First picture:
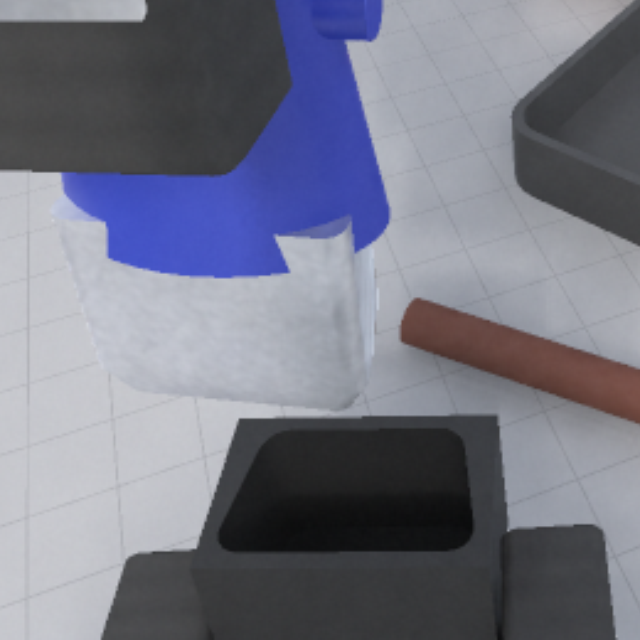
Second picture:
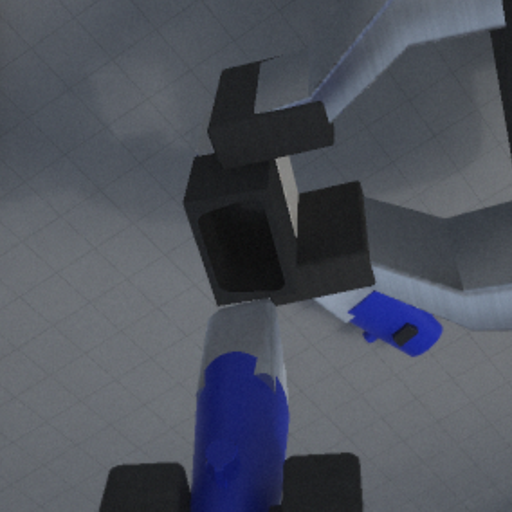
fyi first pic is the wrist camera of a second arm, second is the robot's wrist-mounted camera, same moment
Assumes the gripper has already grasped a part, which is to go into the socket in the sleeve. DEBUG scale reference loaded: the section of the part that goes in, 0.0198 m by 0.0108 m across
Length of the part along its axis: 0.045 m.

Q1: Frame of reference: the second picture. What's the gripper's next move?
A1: Tilt the part's rear end 2 degrees away from the viewer, pivoting on its tip. Twist it 6 degrees anticlockwise, as seen from its rear end. Shift the part 3 mm to the left and 4 mm toward the viewer. Then push it straight in.
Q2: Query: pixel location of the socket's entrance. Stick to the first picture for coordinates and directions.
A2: (353, 486)
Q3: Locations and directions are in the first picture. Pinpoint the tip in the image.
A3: (258, 352)
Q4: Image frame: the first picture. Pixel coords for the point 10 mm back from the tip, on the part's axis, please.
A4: (237, 252)
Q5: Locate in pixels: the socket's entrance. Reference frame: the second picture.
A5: (241, 249)
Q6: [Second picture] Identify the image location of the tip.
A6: (249, 341)
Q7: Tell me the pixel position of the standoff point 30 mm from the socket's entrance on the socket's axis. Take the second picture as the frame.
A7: (224, 385)
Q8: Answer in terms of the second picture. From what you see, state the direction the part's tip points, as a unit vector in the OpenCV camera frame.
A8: [-0.04, -0.41, 0.91]
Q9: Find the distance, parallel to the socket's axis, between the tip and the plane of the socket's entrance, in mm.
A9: 18 mm
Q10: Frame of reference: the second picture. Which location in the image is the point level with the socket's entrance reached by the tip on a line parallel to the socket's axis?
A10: (256, 268)
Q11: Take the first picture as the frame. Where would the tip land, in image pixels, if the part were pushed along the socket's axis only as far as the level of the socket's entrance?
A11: (296, 504)
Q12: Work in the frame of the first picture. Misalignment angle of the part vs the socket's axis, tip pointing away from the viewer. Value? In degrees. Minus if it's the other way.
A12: 2
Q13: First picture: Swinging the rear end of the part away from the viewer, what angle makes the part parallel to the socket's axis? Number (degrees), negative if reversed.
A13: 2
